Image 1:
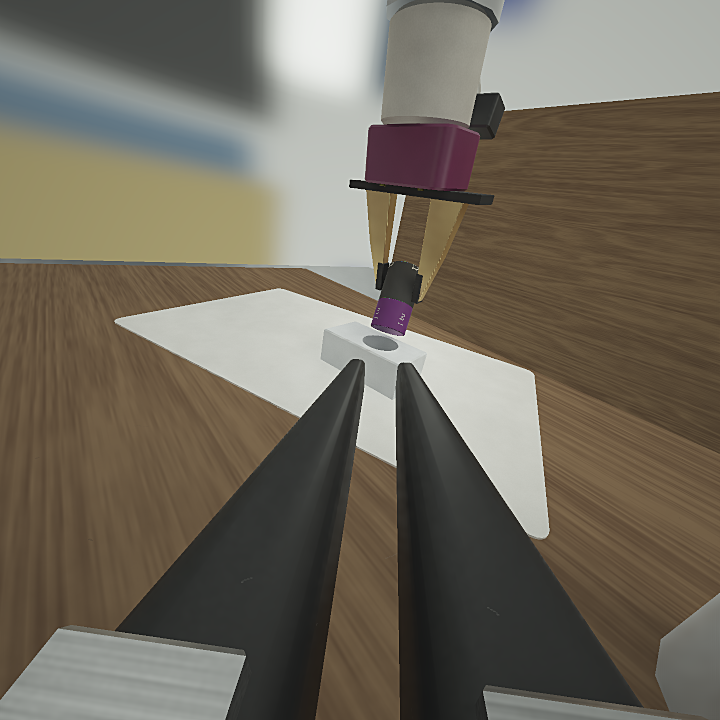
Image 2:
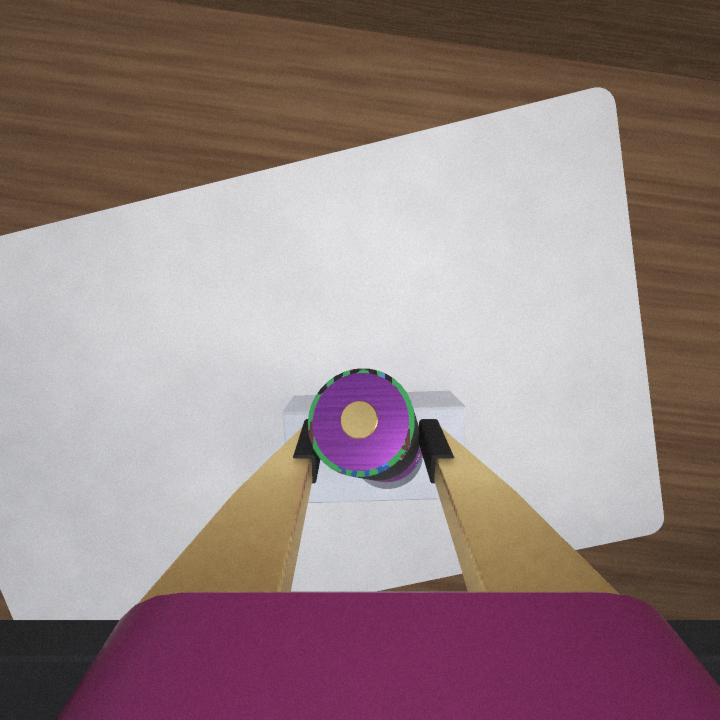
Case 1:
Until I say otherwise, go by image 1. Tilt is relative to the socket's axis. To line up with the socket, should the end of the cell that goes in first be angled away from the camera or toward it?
away

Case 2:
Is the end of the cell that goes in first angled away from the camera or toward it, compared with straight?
toward

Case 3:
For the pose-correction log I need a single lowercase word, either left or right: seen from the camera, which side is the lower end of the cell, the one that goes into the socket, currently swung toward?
left

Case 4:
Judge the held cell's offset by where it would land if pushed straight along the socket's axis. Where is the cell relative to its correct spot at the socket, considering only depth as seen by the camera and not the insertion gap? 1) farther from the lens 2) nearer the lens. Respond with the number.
1

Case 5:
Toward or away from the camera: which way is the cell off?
Away from the camera

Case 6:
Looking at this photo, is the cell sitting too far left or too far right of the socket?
It's sitting too far right.

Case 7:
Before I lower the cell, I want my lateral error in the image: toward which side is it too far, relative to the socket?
The right.

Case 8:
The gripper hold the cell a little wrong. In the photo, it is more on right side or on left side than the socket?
Right side
